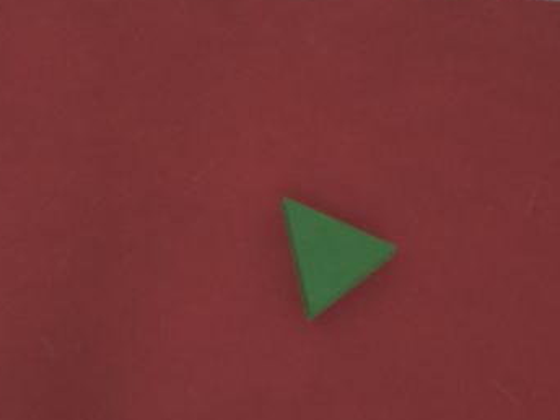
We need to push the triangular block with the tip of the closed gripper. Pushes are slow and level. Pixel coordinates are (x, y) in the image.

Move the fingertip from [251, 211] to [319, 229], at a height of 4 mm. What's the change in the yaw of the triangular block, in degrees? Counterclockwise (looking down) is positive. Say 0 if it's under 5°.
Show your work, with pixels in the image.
In the image, it goes mostly right.
The center of mass is at [328, 253].
The push's line passes above the center of mass.
Pushing right, above the center of mass, turns it clockwise.
Answer: -38
